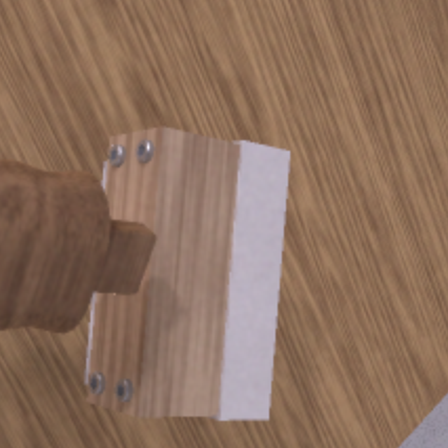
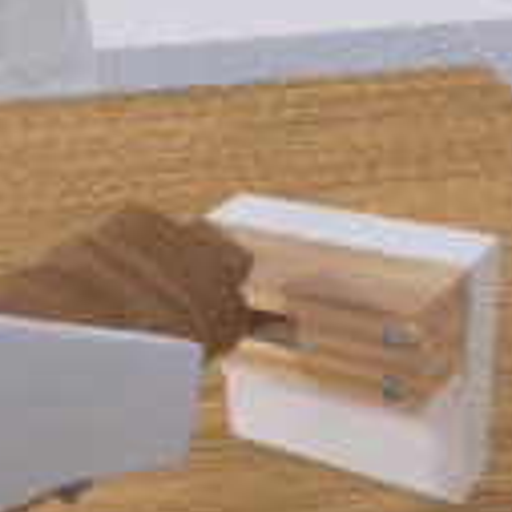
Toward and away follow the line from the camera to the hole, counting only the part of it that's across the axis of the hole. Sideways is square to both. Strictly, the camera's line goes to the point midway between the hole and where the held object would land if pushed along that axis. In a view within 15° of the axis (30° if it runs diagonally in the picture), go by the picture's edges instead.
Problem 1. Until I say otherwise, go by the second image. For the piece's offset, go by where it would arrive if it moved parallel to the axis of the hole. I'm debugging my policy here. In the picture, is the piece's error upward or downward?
Upward

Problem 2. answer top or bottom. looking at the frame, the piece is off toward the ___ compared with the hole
top

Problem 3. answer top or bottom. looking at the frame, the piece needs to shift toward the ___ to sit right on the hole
bottom

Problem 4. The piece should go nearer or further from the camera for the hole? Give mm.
Further, 16 mm.

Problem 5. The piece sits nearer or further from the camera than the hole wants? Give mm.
Nearer, 16 mm.

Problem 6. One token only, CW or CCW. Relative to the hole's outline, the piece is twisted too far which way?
CW

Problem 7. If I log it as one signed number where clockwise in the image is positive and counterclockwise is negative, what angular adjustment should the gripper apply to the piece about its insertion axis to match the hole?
-26°

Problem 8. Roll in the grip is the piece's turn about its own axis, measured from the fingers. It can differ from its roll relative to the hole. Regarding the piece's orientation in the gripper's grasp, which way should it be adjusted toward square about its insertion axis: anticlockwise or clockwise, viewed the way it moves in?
Anticlockwise

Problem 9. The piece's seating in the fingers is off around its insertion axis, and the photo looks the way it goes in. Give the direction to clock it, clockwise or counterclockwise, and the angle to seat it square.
counterclockwise, 26°

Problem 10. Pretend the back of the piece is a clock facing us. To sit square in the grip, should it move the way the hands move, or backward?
It should move backward, 26°.
